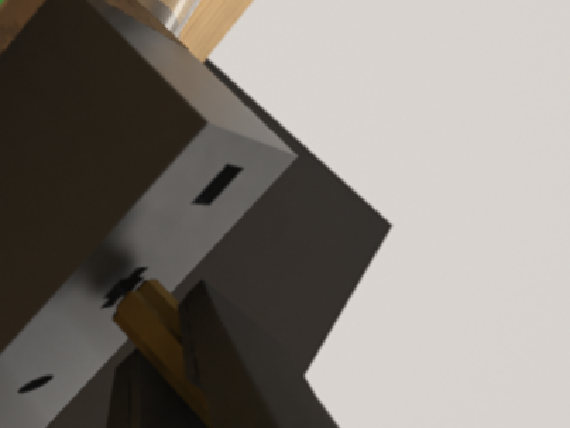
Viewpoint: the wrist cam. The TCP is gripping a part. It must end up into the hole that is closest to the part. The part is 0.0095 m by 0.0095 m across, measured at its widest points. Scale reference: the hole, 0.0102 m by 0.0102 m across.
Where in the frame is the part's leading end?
[132, 296]
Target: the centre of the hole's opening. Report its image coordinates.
[124, 287]
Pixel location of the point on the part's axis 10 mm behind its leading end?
[170, 338]
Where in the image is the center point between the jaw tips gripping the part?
[202, 359]
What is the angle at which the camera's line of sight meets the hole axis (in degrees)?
74°
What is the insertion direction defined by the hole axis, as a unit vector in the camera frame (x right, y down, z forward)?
[-0.67, -0.68, 0.30]
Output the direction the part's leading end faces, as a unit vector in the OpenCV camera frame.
[-0.69, -0.67, 0.28]
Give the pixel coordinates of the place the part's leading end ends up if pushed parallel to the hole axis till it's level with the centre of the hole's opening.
[124, 287]
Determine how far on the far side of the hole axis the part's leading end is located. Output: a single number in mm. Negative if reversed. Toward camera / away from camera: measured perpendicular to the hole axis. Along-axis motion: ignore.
0
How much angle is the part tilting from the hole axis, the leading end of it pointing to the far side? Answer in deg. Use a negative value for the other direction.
-1
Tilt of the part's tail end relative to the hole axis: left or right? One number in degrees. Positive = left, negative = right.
-1
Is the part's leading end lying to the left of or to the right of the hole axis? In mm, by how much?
0 mm
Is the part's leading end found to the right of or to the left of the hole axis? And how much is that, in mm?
0 mm
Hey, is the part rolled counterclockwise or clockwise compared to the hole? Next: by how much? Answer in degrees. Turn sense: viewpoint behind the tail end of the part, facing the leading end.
Clockwise, 2°
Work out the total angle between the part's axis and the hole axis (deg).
2°
